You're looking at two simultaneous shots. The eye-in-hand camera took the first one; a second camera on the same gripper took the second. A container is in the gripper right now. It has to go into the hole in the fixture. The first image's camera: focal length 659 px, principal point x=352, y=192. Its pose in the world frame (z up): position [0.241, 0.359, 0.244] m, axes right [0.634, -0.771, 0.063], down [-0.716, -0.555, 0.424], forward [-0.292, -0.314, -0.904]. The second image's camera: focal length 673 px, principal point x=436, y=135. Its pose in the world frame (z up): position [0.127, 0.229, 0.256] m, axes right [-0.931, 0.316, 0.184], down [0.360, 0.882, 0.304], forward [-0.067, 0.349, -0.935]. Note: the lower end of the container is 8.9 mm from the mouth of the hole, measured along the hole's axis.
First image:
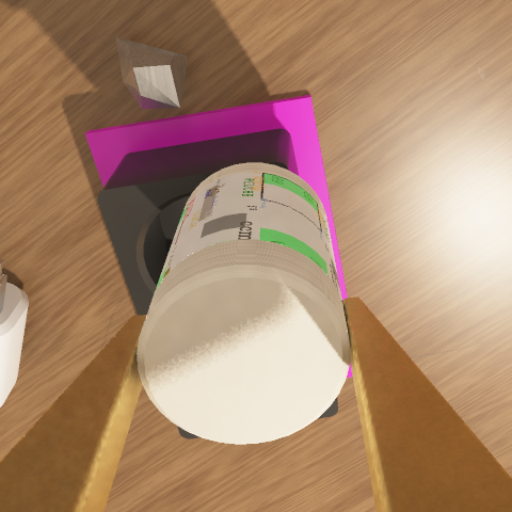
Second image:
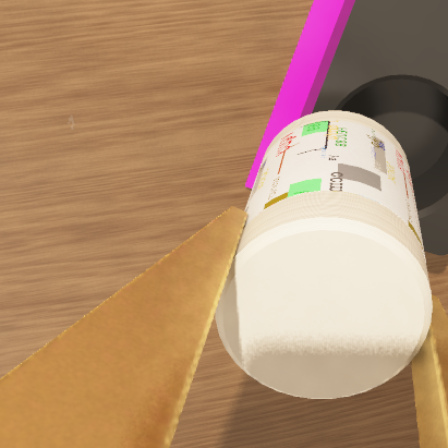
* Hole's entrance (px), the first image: x=213, y=258
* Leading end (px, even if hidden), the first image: x=255, y=229
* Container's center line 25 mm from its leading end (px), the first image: x=252, y=263
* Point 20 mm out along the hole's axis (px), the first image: x=205, y=290
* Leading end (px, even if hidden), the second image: x=336, y=178
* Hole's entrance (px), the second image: x=399, y=151
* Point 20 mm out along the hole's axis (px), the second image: x=408, y=171
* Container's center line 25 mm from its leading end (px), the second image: x=333, y=213
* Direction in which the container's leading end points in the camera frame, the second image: [-0.11, -0.35, 0.93]
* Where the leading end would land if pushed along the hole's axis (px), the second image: x=334, y=169
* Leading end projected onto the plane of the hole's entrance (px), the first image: x=257, y=217
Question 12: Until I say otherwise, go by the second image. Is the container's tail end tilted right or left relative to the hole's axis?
Left
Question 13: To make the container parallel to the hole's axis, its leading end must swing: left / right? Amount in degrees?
4.9° left
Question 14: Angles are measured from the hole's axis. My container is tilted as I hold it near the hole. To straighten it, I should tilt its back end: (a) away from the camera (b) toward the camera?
b
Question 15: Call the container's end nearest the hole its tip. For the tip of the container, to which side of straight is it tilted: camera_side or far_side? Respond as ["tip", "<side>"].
["tip", "camera_side"]
